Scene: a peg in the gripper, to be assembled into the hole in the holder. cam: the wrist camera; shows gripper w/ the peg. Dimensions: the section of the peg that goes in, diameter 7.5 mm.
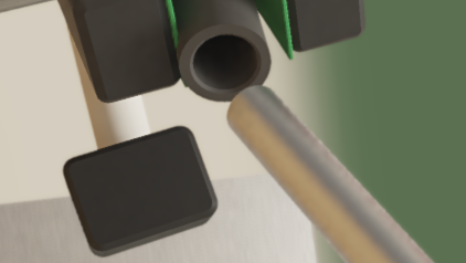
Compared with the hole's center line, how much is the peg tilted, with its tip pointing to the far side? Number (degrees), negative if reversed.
-3

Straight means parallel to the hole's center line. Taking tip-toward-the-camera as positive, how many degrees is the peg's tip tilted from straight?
3 degrees

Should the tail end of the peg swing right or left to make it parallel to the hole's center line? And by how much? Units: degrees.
18° left

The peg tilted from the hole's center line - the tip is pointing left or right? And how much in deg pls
18° left

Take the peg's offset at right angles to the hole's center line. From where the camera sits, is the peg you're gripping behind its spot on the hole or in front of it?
Behind

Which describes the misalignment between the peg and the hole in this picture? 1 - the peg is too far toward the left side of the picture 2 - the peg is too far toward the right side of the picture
2

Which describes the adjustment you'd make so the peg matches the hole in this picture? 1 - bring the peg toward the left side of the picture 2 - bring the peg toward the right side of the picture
1
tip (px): [252, 110]
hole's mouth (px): [225, 64]
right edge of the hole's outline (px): [257, 57]
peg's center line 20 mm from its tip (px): [330, 196]
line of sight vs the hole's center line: 33°
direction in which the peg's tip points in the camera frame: [-0.56, -0.60, 0.57]
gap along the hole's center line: 9 mm
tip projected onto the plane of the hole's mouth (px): [243, 73]
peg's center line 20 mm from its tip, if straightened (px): [278, 208]
